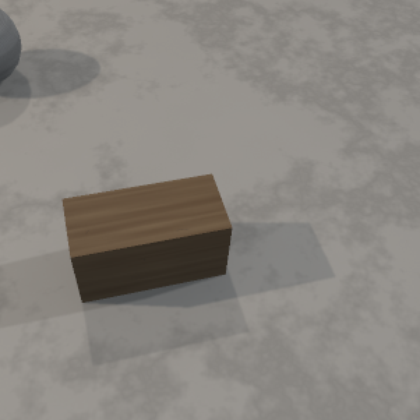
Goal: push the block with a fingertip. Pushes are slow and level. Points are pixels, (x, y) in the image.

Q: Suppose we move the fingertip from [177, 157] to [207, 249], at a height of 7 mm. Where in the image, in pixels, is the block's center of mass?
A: [147, 238]

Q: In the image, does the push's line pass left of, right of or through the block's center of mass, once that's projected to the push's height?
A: Right of it

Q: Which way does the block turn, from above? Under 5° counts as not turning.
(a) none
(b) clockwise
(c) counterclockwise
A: b
